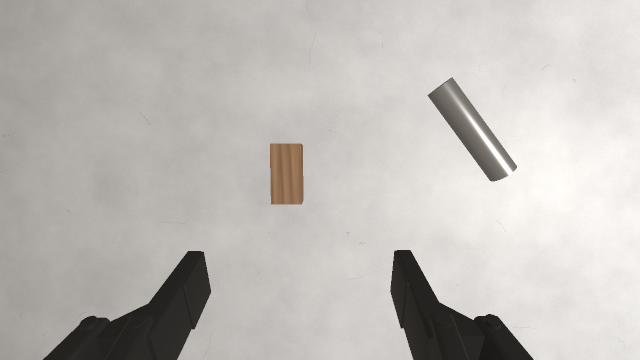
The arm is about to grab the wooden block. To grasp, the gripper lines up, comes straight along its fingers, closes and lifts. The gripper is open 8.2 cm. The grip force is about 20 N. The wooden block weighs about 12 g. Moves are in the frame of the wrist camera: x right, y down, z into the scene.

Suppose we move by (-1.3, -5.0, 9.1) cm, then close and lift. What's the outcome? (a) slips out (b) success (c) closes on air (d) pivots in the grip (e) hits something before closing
b

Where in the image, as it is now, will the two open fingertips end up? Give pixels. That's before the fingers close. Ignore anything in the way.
(234, 168) and (345, 167)

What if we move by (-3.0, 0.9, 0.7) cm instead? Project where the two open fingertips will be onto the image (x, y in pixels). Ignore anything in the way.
(148, 286) and (324, 285)

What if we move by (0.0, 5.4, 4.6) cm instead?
(235, 339) and (374, 339)

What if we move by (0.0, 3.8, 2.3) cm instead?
(223, 331) and (381, 330)

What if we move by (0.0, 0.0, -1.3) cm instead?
(196, 281) and (399, 280)

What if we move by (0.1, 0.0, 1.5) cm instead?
(219, 263) and (386, 262)

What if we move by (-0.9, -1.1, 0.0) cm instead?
(187, 247) and (371, 246)
